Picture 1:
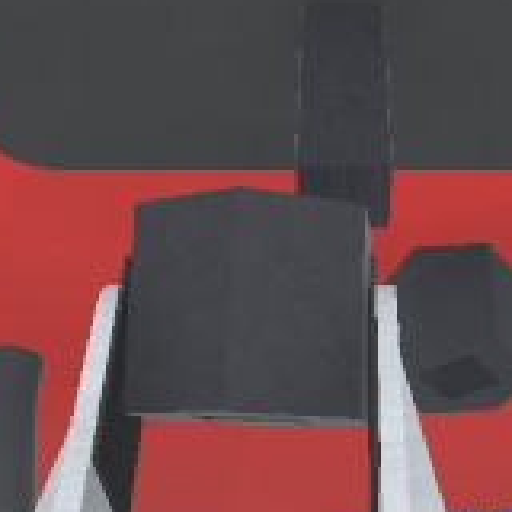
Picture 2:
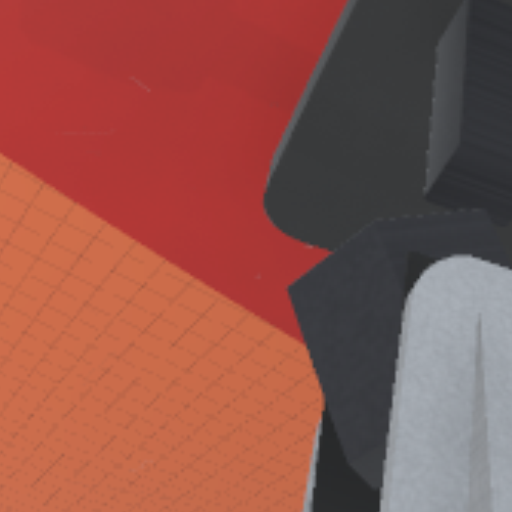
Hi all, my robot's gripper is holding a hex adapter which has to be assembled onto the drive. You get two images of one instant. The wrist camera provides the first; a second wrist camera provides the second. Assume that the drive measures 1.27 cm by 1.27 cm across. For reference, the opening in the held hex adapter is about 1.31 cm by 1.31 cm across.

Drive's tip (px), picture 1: [343, 198]
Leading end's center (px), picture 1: [259, 218]
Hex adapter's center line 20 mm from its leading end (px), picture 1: [251, 381]
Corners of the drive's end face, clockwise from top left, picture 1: [295, 166], [392, 166], [389, 228], [298, 228]
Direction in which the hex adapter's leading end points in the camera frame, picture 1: [0.03, -0.98, 0.21]
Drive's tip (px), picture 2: [484, 186]
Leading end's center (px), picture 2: [395, 270]
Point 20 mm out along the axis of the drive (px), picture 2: [481, 304]
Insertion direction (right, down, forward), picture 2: [0.00, -0.78, 0.63]
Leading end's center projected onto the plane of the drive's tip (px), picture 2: [400, 214]
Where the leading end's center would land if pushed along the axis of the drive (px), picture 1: [263, 158]
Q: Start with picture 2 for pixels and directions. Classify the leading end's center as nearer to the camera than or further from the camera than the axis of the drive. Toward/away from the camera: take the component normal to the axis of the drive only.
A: Further
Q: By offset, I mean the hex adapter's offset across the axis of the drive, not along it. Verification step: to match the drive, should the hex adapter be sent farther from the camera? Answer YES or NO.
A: NO
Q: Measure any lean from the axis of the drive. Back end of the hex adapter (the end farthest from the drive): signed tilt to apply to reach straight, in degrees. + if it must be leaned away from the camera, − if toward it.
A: -12°
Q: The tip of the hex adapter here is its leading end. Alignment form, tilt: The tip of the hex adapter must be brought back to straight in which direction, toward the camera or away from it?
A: The tip must be brought back 12° away from the camera.
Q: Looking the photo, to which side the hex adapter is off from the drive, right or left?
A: Left
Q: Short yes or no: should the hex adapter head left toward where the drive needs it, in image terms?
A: No
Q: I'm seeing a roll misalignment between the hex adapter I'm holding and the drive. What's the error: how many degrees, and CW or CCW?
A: 4° CCW
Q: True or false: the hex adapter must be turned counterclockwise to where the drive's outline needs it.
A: False
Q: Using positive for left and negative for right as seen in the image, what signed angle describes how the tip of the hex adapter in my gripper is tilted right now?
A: 24°
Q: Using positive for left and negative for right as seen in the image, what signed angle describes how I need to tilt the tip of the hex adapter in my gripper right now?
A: -24°
